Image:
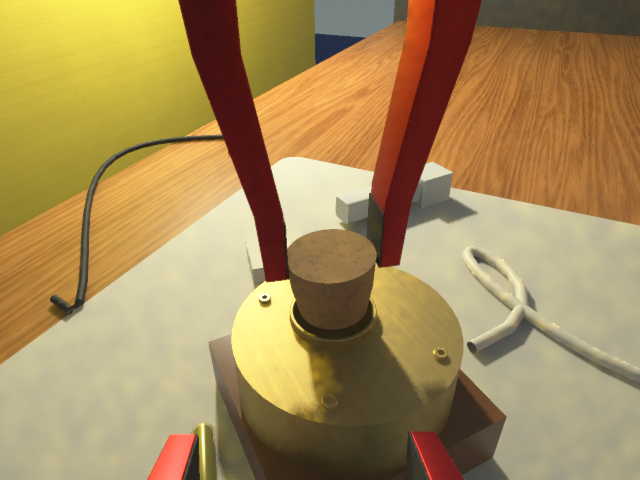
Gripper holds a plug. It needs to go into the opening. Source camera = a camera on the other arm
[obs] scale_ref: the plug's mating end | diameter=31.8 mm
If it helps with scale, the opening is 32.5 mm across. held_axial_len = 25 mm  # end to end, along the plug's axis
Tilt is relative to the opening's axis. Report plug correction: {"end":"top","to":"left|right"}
{"end":"top","to":"right"}
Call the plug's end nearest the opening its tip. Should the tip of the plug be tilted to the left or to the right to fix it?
The tip should be tilted to the left.
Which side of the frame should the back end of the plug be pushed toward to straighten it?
Right
